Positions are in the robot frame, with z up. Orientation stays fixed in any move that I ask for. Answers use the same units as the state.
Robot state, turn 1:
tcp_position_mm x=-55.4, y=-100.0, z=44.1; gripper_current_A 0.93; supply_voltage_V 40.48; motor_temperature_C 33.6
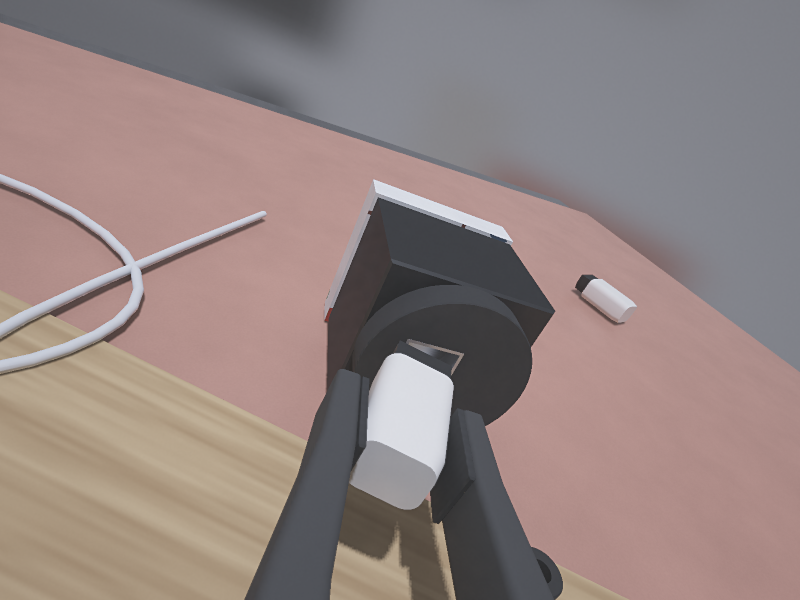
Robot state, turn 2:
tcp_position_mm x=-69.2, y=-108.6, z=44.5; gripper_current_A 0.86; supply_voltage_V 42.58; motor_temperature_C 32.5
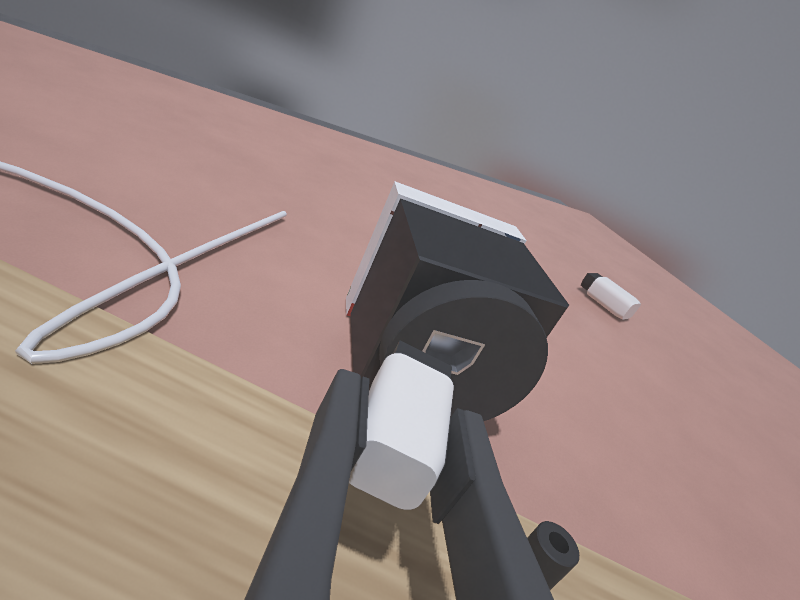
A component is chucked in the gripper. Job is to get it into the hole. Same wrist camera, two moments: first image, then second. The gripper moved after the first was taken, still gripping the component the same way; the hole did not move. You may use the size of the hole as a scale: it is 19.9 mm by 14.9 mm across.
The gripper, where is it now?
x=-69.2, y=-108.6, z=44.5

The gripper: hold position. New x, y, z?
x=-69.2, y=-108.6, z=44.5

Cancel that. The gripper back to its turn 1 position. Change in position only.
x=13.8, y=8.6, z=-0.4
